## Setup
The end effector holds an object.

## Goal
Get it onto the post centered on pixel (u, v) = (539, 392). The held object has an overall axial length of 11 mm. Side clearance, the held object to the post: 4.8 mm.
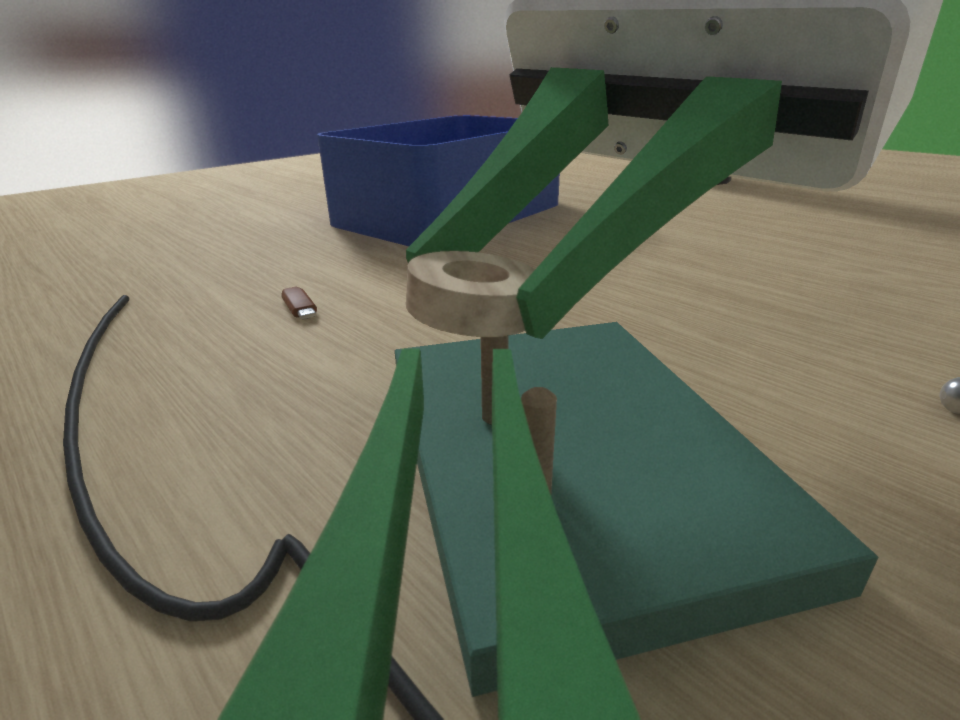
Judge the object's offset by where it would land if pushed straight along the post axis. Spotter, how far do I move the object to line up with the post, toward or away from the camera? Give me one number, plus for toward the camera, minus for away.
+29.0 mm

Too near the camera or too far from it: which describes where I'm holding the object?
Too far from it.

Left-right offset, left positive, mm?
16.9 mm

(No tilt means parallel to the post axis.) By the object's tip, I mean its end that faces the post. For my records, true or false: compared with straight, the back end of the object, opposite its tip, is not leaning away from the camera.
False

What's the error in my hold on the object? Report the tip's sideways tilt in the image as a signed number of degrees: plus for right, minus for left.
-7°
